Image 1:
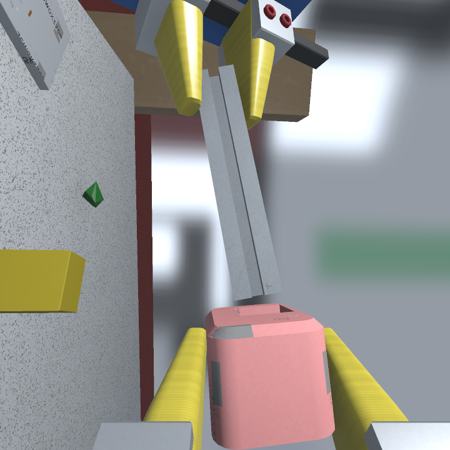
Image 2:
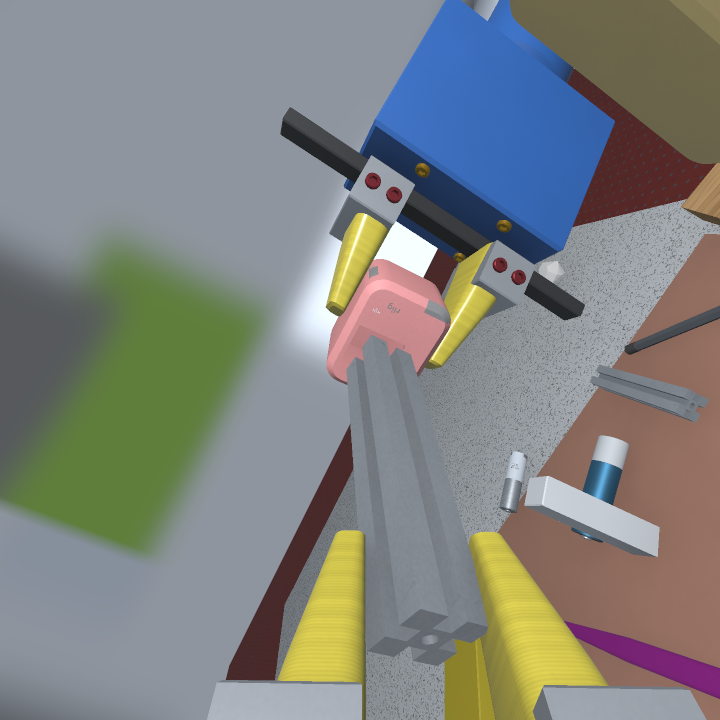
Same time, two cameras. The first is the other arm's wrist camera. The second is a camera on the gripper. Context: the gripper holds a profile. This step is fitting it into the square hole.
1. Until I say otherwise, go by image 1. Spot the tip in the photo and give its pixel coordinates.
(256, 295)
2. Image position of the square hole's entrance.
(261, 309)
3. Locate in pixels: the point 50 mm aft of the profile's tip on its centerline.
(228, 156)
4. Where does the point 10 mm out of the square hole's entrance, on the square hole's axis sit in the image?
(259, 279)
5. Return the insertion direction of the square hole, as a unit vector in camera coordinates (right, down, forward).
[0.07, 0.99, -0.16]
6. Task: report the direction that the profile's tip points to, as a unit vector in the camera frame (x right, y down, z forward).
[0.18, 0.96, -0.20]
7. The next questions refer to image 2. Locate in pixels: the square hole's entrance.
(371, 355)
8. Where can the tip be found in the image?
(378, 362)
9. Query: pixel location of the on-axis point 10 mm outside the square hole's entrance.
(372, 370)
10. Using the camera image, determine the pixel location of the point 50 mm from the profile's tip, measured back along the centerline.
(401, 486)
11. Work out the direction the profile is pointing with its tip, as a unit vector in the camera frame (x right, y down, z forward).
[-0.07, -0.56, 0.83]
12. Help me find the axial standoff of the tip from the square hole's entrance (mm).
5.0 mm
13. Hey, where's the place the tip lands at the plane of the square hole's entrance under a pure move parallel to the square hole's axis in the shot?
(377, 354)
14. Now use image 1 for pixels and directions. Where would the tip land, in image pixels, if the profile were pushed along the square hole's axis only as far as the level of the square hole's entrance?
(257, 310)
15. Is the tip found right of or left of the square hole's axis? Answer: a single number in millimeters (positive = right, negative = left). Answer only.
-1.5
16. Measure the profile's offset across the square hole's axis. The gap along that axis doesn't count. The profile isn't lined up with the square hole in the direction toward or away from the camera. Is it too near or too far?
Too near
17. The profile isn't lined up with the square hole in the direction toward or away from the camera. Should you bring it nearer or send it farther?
Farther
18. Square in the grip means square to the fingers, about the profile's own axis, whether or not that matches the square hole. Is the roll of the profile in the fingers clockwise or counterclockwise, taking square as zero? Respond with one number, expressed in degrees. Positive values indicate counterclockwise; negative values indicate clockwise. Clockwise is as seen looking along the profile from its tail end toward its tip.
-32
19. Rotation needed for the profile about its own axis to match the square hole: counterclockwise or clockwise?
Counterclockwise
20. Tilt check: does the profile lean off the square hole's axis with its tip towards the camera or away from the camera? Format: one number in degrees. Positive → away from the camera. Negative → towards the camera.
-2
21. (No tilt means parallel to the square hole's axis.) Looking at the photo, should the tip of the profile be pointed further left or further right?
It should be pointed further left.
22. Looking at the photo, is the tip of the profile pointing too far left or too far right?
It's pointing too far right.
